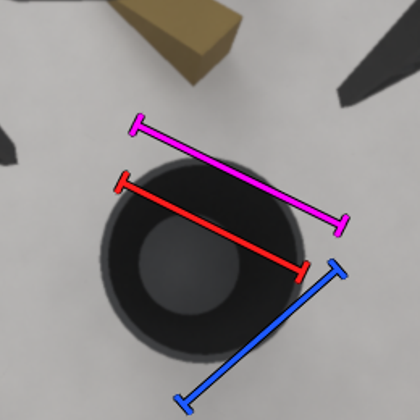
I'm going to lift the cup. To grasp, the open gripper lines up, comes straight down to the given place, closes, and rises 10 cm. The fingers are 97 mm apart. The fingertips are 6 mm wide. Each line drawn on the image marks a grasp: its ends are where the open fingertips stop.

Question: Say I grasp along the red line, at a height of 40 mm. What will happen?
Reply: It's held firmly, and lifts cleanly.
